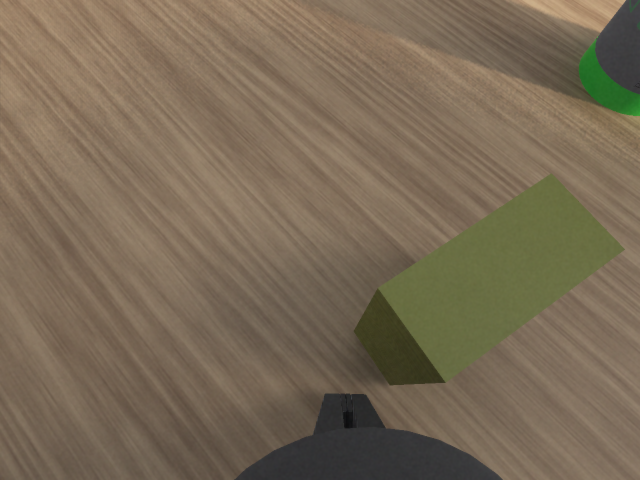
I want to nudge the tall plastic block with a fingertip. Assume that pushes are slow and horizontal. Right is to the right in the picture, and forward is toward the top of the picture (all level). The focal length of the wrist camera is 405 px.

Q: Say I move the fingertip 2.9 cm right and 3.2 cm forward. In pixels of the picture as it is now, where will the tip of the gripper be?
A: (409, 330)

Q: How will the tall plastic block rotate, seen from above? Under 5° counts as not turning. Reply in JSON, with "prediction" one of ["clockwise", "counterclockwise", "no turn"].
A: {"prediction": "no turn"}
